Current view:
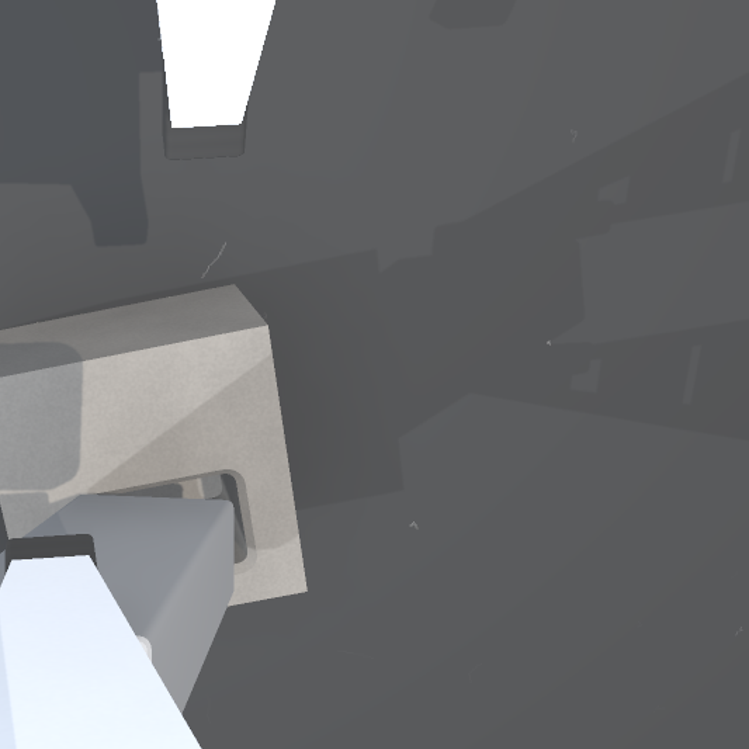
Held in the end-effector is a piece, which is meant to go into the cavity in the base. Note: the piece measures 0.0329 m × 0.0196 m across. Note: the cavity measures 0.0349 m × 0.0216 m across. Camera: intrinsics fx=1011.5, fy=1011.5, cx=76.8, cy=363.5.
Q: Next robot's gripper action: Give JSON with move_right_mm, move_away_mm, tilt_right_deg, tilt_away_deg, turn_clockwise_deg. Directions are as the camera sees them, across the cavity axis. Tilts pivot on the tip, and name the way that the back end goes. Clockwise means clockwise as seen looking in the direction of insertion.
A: {"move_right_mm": 2.3, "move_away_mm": 3.1, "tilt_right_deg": 14, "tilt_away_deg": 15, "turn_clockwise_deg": -9}
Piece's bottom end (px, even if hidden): [154, 543]
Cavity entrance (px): [163, 535]
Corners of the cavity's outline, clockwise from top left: [74, 505], [235, 474], [250, 564], [93, 594]
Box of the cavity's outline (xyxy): [74, 474, 250, 594]
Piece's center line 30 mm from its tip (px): [120, 584]
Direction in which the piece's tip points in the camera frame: [0.27, -0.07, 0.96]
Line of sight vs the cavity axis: 27°
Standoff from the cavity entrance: 8.9 mm
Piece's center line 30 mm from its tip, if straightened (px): [169, 620]
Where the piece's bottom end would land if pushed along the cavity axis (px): [150, 524]
